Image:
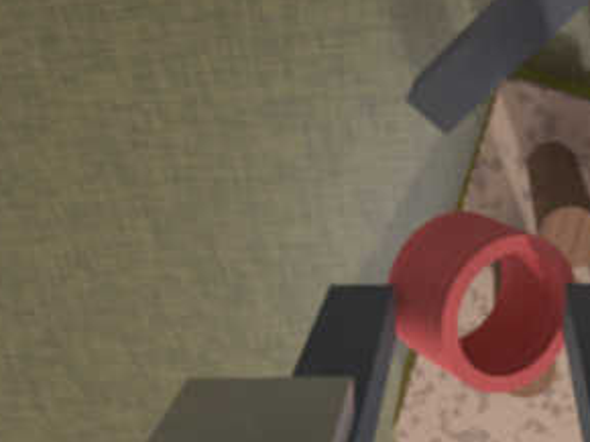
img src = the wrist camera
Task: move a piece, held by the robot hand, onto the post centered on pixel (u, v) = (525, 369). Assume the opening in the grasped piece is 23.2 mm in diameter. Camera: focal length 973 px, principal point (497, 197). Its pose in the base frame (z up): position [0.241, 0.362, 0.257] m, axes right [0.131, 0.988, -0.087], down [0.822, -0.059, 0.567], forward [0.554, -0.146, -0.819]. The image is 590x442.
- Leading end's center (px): (452, 283)
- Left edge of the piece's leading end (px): (385, 298)
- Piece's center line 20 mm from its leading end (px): (511, 314)
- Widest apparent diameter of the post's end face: 63 px
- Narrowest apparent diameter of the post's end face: 57 px
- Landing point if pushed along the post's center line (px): (456, 238)
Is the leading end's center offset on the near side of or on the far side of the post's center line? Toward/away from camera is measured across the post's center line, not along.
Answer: Near side
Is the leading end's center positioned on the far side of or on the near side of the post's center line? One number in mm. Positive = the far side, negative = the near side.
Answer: -32.2
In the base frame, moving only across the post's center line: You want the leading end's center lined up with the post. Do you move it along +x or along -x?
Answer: +x
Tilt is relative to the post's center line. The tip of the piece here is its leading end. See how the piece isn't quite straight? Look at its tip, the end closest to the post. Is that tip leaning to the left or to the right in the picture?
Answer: Left
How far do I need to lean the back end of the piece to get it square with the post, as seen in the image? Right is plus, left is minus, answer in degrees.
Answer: -34°
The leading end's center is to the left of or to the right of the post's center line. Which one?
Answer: Left
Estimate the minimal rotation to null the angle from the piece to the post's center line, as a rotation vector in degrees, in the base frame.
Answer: [32, -1, 10]
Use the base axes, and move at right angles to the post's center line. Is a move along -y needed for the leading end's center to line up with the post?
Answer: No
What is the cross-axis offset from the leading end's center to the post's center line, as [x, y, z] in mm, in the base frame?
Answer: [32.3, 12.2, 8.7]
